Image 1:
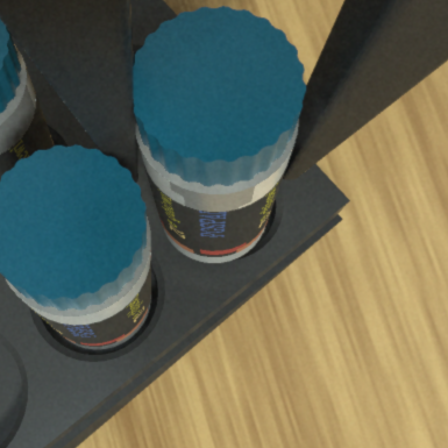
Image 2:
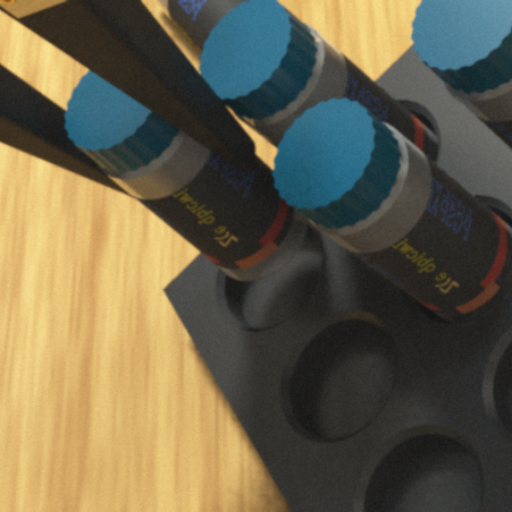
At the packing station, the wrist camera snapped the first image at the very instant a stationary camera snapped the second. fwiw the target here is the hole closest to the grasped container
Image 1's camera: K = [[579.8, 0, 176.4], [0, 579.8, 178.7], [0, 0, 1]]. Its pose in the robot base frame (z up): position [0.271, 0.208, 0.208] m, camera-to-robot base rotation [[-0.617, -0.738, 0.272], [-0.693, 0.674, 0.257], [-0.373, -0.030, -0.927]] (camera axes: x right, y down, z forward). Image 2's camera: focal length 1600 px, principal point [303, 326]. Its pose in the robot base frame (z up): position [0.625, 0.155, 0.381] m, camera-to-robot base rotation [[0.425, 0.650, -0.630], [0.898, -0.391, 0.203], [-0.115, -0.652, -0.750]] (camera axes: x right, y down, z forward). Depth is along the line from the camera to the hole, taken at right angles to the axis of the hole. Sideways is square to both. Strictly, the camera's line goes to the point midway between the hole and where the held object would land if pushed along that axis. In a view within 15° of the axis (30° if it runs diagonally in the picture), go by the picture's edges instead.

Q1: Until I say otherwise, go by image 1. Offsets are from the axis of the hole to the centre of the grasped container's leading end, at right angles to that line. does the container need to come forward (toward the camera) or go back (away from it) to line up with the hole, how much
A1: back, 7.8 mm
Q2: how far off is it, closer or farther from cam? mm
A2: closer, 7.8 mm
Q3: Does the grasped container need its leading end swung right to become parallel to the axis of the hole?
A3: No
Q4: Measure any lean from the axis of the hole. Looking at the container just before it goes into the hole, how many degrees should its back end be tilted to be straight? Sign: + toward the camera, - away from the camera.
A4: -4°
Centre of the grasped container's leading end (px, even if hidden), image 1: [213, 211]
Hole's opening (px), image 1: [221, 199]
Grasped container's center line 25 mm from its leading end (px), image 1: [214, 184]
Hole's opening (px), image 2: [268, 270]
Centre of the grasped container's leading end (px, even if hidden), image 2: [264, 236]
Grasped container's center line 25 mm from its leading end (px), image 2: [220, 196]
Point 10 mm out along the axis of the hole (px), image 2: [248, 257]
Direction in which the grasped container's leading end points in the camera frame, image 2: [0.48, 0.40, 0.78]
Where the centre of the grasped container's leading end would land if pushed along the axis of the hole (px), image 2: [280, 246]
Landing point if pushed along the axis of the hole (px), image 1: [210, 220]
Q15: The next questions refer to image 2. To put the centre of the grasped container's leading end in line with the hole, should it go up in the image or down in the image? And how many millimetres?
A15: 7.8 mm down
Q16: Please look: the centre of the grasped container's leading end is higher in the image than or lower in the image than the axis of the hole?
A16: Higher
